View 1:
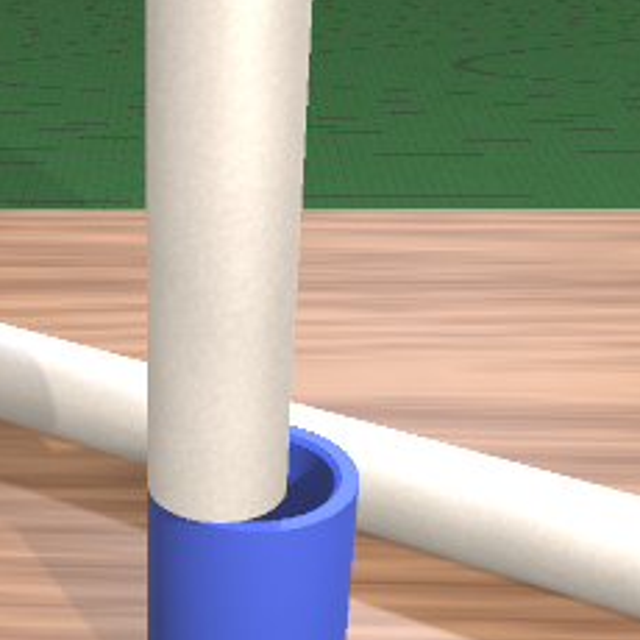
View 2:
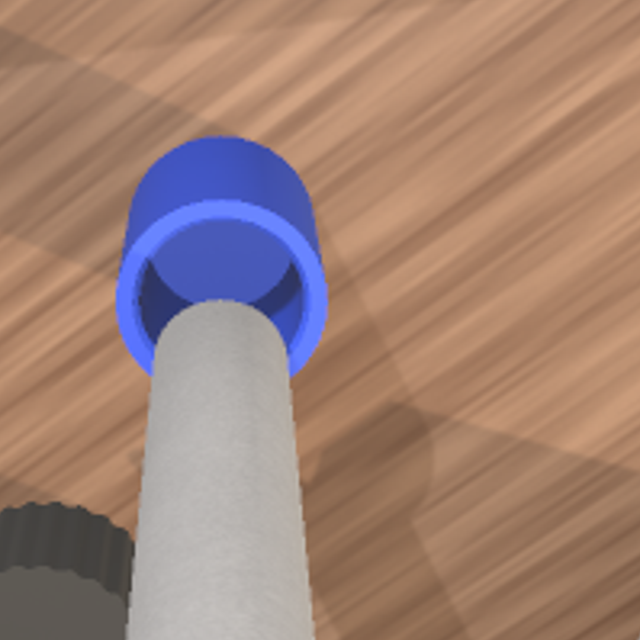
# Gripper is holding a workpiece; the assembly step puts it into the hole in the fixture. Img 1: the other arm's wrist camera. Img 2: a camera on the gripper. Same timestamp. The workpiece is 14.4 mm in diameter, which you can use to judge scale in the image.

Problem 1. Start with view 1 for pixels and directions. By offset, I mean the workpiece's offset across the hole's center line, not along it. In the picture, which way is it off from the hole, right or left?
left
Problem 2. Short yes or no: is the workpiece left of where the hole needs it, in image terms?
Yes
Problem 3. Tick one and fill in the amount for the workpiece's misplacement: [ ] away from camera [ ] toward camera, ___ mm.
Toward camera, 5 mm
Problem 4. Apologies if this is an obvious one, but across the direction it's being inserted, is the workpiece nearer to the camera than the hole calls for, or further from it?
nearer
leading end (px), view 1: [216, 484]
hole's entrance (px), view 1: [252, 472]
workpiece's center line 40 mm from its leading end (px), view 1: [226, 110]
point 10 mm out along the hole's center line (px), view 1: [255, 390]
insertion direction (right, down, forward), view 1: [0.03, 0.87, 0.50]
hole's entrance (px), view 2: [221, 303]
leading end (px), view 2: [220, 364]
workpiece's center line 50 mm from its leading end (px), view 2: [220, 562]
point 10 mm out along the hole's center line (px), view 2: [221, 333]
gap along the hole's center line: 2 mm
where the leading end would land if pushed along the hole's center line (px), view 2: [220, 359]
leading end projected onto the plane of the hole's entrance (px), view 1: [216, 496]
